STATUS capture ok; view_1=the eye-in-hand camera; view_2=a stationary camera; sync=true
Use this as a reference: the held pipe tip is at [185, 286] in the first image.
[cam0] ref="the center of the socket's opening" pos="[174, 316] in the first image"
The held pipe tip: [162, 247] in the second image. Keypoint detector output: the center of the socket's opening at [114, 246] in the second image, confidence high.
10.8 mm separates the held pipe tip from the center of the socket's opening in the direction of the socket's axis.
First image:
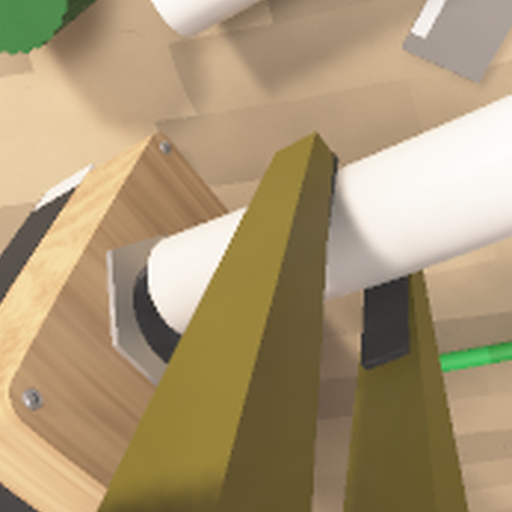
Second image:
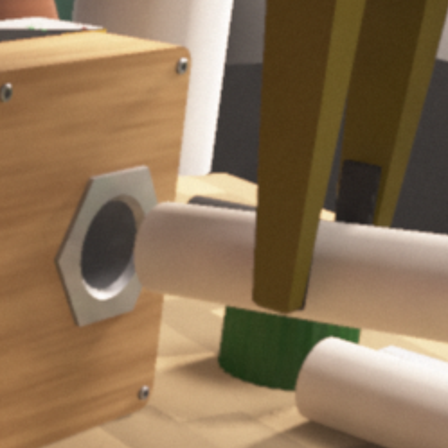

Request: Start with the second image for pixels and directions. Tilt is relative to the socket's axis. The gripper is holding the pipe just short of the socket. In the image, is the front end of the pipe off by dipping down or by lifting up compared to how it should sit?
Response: down

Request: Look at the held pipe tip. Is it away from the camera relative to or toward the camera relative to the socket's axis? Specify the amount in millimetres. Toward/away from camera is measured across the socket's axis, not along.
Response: Away, 7 mm

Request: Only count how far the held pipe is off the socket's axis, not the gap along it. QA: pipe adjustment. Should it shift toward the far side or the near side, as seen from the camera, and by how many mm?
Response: Near side, 7 mm

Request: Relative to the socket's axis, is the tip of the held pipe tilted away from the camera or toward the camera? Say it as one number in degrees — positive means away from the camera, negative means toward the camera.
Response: 3.2
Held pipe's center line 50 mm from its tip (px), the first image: [358, 226]
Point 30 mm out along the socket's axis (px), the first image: [266, 277]
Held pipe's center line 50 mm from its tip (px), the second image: [324, 271]
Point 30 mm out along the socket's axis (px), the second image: [205, 272]
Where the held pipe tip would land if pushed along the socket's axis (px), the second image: [130, 239]
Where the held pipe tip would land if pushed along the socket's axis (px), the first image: [154, 300]

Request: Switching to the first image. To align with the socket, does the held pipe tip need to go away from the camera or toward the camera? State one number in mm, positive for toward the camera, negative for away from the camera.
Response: -5

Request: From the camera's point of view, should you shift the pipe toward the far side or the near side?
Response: The far side
